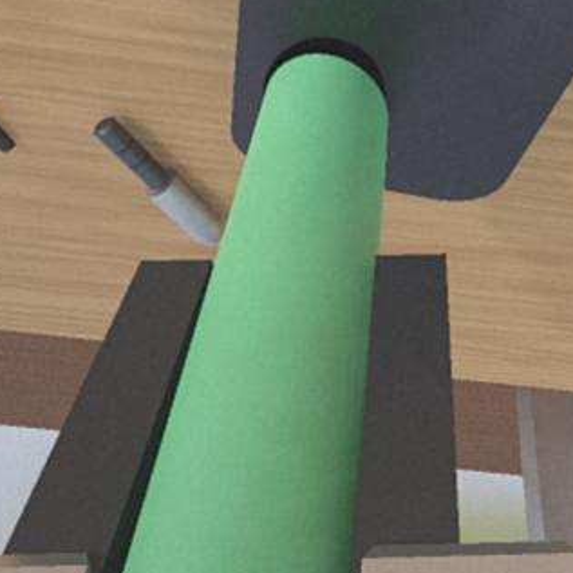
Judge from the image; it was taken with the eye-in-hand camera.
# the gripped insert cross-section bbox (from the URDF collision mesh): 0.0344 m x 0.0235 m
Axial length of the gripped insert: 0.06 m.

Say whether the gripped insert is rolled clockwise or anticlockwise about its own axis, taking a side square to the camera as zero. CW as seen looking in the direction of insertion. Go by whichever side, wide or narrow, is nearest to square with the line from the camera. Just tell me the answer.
Anticlockwise
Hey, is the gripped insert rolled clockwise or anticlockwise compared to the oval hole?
Anticlockwise
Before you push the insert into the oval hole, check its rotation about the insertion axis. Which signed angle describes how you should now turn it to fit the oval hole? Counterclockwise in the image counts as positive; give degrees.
-16°
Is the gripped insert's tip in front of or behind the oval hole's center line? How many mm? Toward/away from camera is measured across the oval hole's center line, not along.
Behind, 1.9 mm
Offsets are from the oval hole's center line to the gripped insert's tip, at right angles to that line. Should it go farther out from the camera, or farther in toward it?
Farther in toward the camera, 1.9 mm.
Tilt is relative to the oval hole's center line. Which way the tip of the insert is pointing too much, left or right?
It points too much to the left.
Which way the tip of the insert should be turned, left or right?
It should be turned to the right.
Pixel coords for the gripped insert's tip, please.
(327, 114)
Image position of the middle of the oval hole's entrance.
(323, 98)
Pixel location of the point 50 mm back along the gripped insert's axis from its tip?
(265, 485)
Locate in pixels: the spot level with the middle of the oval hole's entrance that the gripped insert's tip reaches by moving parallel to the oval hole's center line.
(329, 106)
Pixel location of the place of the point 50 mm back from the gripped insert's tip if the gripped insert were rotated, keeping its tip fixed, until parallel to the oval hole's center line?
(240, 484)
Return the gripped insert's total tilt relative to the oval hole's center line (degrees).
3 degrees
